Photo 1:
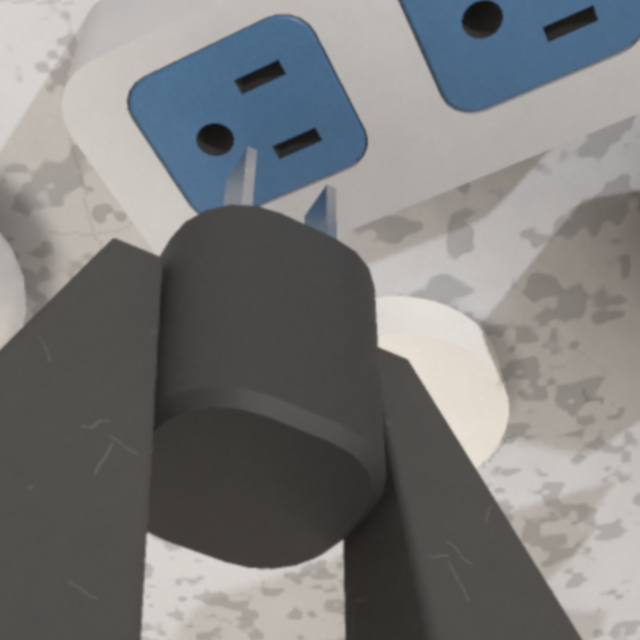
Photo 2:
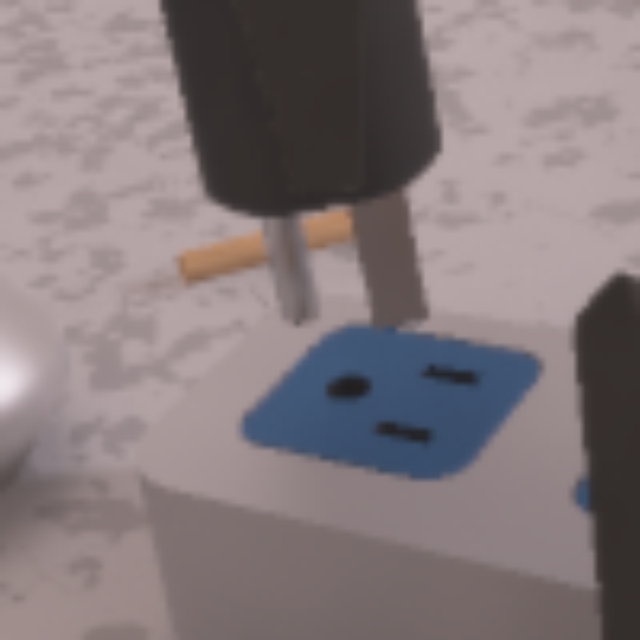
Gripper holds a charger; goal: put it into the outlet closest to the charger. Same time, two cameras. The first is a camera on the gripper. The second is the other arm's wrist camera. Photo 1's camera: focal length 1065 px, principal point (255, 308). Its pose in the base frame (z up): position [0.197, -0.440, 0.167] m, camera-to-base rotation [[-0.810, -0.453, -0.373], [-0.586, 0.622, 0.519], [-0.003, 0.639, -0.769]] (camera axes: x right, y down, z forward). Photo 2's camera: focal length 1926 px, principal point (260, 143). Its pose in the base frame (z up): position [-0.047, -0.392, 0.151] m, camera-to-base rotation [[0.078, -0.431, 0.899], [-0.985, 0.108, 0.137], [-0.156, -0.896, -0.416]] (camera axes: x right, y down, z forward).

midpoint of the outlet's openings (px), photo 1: (248, 124)
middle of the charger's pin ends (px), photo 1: (264, 207)
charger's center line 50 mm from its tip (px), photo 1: (245, 474)
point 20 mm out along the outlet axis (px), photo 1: (247, 197)
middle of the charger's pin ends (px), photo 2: (351, 306)
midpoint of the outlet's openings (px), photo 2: (390, 396)
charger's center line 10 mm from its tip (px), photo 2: (335, 230)
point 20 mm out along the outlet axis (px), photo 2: (368, 251)
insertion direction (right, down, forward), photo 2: [0.16, 0.90, 0.42]
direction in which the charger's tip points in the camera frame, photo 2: [0.20, 0.90, 0.39]
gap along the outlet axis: 16 mm
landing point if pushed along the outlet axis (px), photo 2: (369, 419)
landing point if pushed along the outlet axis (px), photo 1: (263, 151)

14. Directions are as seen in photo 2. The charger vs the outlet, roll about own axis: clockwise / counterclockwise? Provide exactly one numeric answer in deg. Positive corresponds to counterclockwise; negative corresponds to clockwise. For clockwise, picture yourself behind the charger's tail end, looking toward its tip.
35

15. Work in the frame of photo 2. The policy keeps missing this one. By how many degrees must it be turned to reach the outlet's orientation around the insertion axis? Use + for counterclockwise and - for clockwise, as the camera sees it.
-35°

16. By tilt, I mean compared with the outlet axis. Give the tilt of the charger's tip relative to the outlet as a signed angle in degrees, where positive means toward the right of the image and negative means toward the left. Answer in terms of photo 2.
+2°

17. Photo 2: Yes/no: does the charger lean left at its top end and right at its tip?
yes

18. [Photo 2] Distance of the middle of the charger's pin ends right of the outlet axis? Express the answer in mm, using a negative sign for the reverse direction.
-3

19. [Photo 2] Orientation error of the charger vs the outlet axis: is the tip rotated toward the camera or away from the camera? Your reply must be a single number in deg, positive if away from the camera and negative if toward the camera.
-2

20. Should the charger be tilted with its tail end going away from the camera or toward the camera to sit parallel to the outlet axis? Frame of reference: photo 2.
toward

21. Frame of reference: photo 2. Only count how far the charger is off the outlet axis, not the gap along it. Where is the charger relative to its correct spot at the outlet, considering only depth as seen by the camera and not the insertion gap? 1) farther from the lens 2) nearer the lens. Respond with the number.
2

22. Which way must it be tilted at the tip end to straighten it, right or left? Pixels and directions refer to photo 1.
left

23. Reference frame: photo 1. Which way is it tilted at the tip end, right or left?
right
